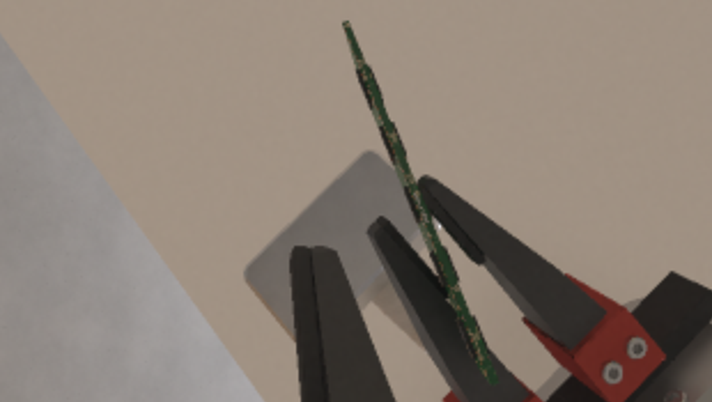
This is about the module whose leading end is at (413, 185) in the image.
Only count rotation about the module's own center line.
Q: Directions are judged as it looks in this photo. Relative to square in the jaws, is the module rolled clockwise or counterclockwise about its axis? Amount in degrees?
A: clockwise, 23°
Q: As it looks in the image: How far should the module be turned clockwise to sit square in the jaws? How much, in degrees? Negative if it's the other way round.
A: -23
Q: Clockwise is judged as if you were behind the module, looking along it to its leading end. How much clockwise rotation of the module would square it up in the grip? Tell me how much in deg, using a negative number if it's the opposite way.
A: 23
